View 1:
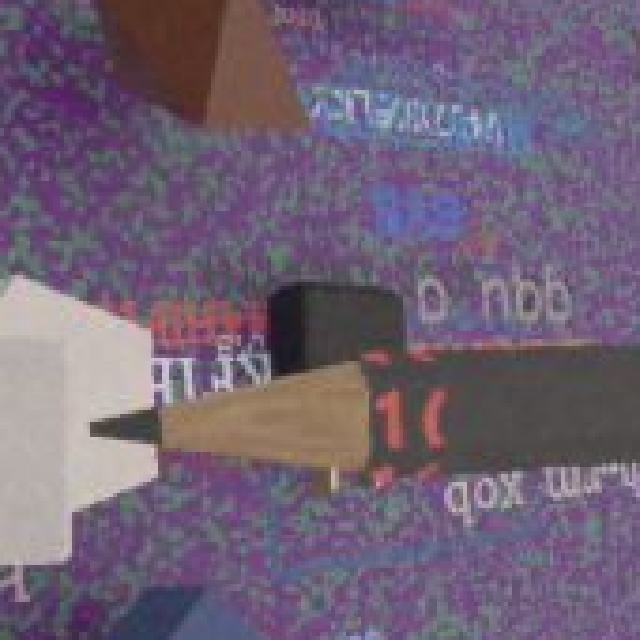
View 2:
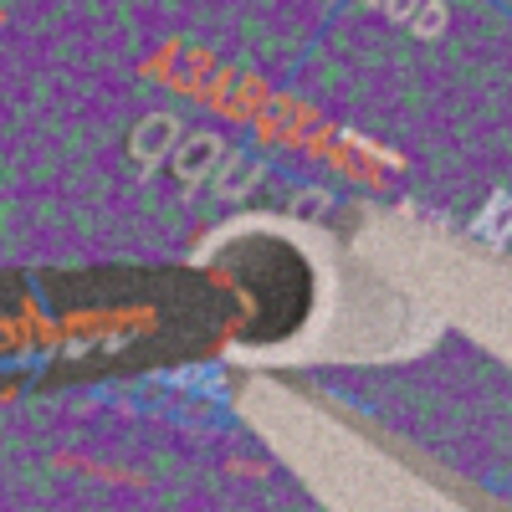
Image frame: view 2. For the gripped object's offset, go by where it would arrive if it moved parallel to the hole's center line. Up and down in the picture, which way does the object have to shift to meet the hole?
Up

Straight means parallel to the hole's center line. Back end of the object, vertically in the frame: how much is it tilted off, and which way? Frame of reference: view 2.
3°, down
